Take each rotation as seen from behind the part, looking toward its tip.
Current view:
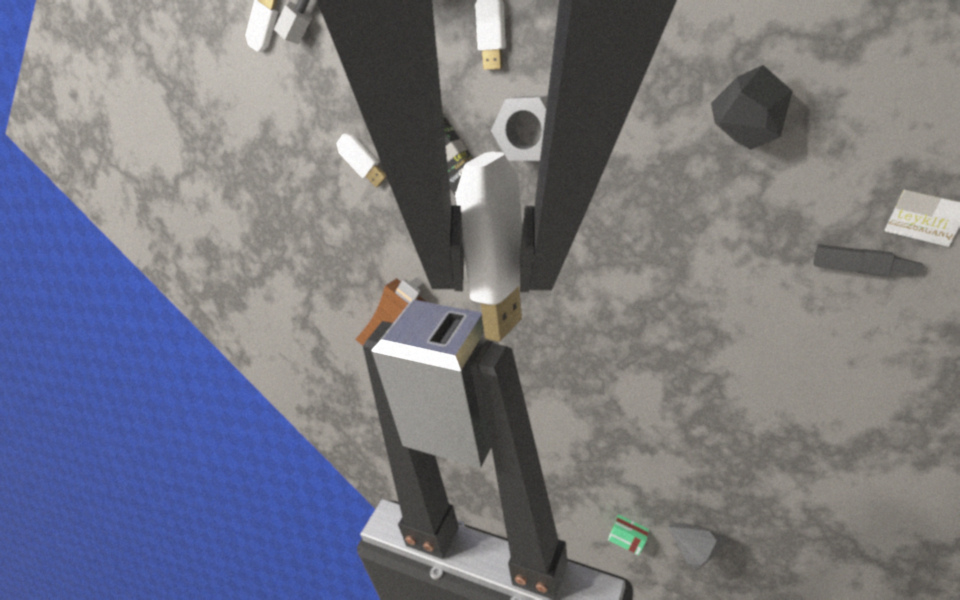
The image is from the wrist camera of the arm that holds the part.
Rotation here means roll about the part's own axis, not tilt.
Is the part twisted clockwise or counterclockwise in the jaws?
clockwise
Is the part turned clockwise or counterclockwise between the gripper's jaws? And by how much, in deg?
clockwise, 30.5 degrees
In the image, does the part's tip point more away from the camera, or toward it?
away
